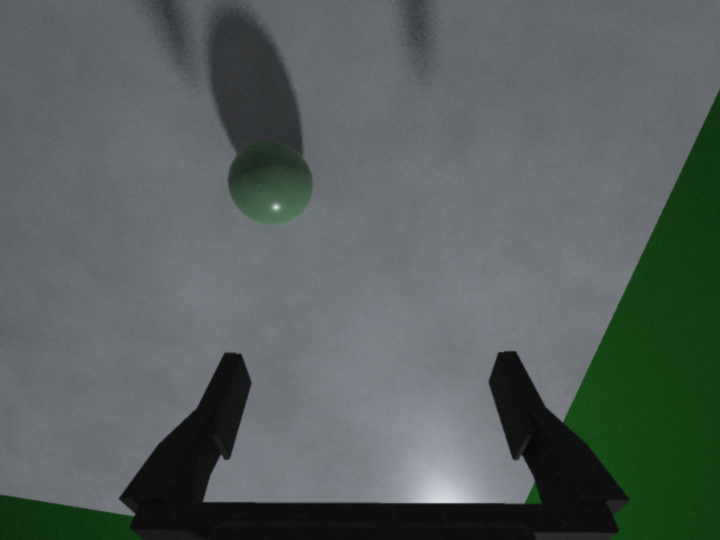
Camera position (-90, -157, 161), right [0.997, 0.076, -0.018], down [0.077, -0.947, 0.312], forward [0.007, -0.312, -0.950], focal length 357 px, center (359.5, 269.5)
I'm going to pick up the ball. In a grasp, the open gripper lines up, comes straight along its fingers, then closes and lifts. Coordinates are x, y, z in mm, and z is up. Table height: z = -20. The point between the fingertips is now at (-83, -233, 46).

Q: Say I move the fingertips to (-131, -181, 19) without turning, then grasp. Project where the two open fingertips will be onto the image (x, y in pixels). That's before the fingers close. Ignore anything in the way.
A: (145, 208) and (372, 205)

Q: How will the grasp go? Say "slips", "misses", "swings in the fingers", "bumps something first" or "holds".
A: misses
